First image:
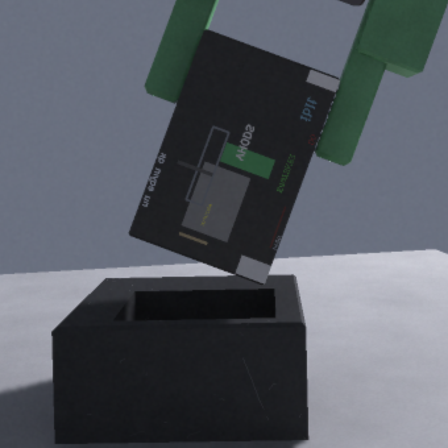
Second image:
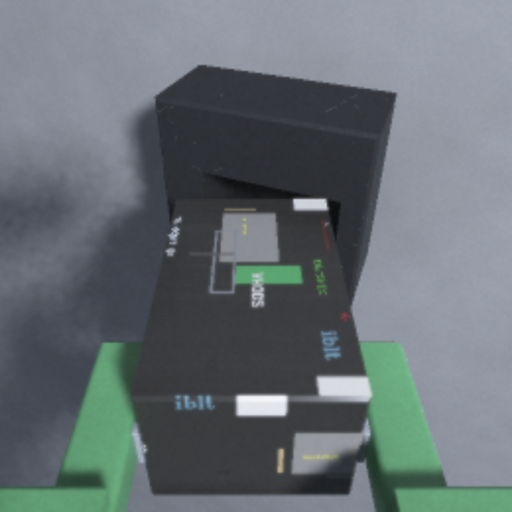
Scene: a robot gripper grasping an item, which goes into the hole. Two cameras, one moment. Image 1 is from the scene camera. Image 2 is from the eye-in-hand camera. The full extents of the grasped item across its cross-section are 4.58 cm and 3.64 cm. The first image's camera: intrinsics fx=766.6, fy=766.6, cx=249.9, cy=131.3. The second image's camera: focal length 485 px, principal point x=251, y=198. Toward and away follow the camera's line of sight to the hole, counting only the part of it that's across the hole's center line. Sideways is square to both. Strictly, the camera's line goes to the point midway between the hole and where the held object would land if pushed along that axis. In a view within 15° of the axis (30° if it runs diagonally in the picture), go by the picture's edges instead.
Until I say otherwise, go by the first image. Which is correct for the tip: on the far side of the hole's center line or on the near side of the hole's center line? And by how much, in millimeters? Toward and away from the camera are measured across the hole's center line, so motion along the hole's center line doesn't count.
far side, 7 mm

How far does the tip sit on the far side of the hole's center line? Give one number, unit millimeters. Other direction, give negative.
7

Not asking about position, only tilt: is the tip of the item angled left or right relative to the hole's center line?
left

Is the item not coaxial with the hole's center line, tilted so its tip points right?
no

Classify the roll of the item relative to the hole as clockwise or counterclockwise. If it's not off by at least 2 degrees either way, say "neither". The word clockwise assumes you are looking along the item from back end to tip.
neither

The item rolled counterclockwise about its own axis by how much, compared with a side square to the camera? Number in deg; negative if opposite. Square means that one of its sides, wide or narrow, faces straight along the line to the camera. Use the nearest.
-1
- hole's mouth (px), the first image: x=199, y=303
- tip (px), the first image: x=199, y=252
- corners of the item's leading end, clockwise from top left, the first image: x=130, y=235, x=145, y=224, x=260, y=267, x=261, y=285
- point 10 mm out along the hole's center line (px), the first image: x=198, y=273
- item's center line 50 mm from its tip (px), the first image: x=251, y=113
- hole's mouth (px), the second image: x=267, y=233
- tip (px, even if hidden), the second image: x=251, y=244
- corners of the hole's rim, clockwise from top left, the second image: x=202, y=172, x=341, y=202, x=329, y=291, x=208, y=258
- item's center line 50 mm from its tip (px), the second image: x=251, y=372
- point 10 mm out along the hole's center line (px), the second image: x=257, y=250
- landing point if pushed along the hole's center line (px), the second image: x=267, y=217
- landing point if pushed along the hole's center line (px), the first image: x=201, y=298
